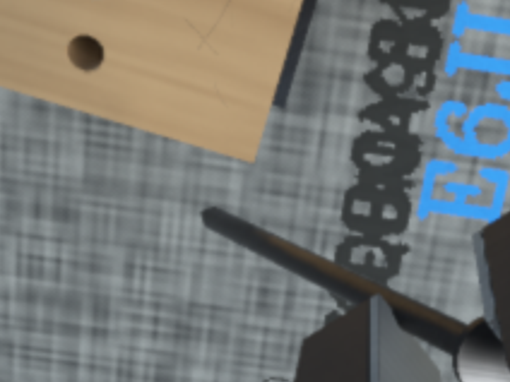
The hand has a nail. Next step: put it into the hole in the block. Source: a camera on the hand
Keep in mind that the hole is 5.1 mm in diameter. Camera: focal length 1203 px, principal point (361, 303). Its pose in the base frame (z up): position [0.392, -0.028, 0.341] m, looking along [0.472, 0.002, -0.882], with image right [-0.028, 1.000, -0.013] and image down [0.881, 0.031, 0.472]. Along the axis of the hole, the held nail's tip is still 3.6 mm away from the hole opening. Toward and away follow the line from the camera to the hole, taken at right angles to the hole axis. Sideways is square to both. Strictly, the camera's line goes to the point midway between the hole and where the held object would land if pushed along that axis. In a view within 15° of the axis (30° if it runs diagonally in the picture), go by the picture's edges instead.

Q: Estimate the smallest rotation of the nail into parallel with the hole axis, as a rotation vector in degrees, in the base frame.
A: [27, 13, 0]
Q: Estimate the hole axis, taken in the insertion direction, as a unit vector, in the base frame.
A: [0.00, 0.00, -1.00]
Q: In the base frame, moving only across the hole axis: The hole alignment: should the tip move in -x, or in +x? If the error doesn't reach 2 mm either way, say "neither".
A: -x
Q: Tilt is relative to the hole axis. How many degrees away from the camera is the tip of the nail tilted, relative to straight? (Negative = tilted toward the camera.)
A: 25°
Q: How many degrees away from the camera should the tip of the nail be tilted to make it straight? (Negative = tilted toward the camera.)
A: -25°
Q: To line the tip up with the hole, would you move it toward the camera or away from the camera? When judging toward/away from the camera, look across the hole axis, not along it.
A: toward
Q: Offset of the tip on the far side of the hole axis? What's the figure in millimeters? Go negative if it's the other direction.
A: 12.4
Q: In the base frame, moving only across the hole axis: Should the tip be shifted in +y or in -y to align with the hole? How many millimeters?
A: -y, 16.0 mm
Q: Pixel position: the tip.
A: (201, 212)
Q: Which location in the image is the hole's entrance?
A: (85, 53)
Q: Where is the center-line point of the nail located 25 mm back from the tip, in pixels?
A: (265, 244)
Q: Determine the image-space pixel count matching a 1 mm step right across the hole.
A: 7.4
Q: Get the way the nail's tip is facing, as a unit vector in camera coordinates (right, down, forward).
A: [-0.44, -0.23, 0.87]
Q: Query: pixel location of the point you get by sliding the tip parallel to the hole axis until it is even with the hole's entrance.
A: (204, 202)
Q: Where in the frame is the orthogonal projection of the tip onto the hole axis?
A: (79, 60)
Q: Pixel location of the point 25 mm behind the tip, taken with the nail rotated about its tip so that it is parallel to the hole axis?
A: (176, 291)
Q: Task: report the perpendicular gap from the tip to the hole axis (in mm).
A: 27.4 mm
